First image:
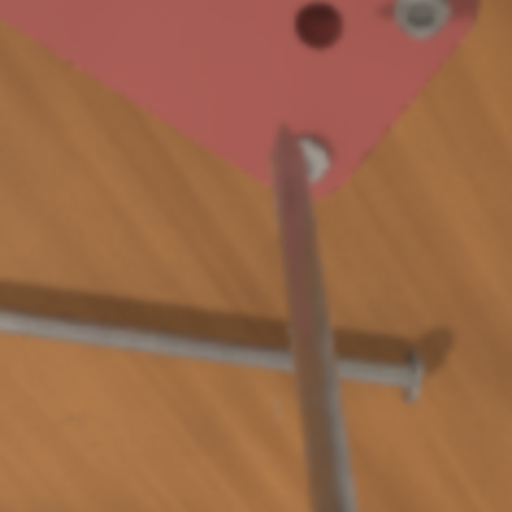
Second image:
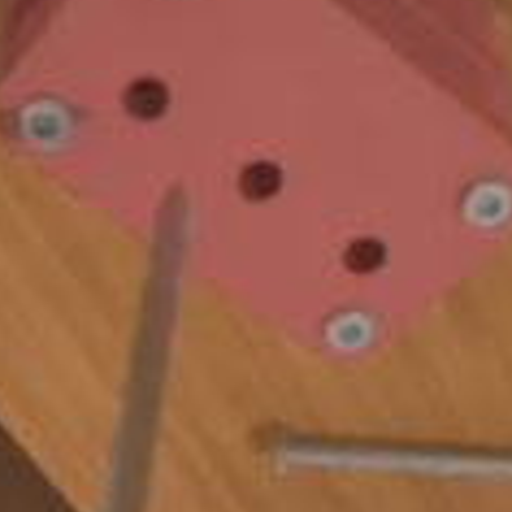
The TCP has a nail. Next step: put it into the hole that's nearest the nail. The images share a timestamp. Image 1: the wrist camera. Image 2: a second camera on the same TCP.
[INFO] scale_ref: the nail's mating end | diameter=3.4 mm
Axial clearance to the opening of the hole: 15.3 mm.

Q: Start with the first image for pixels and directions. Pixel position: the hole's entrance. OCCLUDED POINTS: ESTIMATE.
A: (319, 25)

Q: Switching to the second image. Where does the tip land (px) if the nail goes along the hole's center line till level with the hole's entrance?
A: (174, 91)

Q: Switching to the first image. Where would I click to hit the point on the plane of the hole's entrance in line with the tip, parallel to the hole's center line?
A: (291, 34)

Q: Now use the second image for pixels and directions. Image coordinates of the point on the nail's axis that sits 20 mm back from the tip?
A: (157, 310)

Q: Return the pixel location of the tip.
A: (179, 182)

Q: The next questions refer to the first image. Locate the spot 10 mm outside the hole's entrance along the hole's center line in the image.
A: (315, 83)

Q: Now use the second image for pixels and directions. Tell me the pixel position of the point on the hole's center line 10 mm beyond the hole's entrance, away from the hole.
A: (147, 157)

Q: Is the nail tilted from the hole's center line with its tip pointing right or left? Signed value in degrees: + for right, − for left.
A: 7.1

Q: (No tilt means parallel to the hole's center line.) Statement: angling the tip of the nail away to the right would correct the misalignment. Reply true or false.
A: false

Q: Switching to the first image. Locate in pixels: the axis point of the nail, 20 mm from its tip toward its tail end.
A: (302, 266)

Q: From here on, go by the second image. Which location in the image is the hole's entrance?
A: (145, 99)

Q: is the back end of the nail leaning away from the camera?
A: no

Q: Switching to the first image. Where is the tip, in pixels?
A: (283, 124)
